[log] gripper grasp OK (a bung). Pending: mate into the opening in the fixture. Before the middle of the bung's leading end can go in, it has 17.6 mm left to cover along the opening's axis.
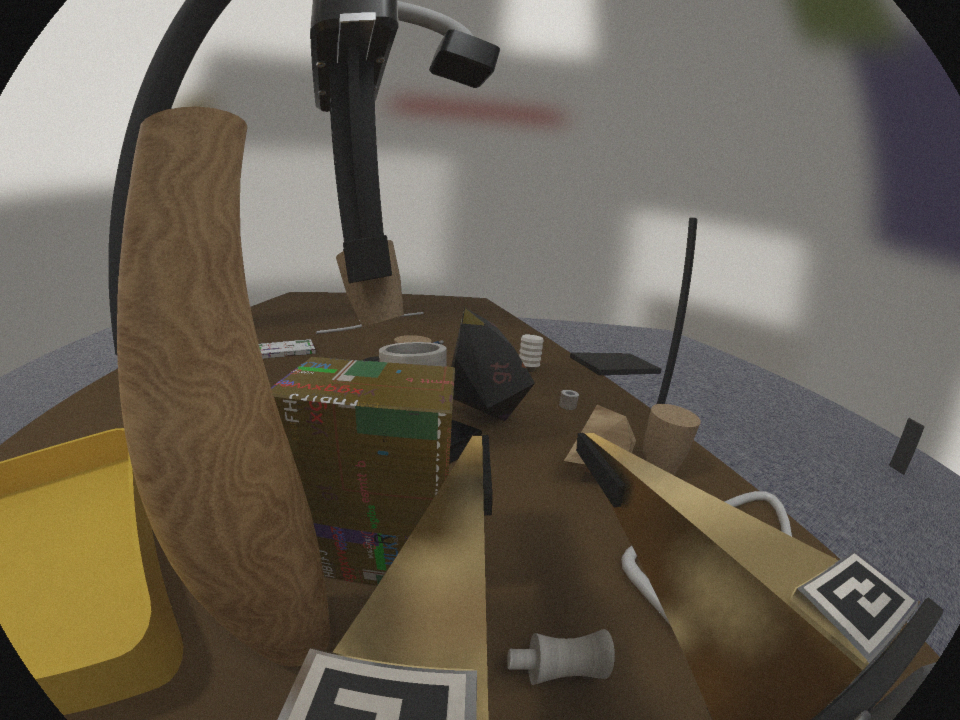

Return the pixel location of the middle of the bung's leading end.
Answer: (383, 321)
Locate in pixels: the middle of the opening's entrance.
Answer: (412, 348)
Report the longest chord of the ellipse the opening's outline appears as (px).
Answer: 54 px
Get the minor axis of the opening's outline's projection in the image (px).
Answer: 11 px
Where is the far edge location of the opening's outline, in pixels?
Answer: (411, 343)
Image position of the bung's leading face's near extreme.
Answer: (381, 321)
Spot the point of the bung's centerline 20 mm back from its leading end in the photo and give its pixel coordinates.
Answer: (373, 285)
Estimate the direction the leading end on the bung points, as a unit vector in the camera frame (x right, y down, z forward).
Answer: [0.25, 0.95, 0.18]
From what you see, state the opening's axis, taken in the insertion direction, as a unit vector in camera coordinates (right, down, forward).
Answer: [-0.01, 0.97, 0.23]
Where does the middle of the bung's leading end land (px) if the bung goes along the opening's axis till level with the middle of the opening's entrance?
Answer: (384, 352)
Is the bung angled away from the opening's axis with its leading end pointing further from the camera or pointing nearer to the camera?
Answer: Nearer
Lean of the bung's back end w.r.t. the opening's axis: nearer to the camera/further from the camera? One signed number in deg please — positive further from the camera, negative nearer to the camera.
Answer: +6
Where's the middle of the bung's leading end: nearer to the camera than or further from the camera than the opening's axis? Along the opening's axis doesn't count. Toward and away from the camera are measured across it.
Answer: Nearer
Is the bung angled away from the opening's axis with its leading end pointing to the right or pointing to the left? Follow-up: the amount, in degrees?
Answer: Right, 14°
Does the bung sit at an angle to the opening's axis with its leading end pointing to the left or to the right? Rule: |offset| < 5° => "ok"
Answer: Right
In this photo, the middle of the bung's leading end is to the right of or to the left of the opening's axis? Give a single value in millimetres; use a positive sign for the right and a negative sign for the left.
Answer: -16.1
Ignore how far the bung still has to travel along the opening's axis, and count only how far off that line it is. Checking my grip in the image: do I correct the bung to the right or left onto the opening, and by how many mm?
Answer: Right, 16.1 mm
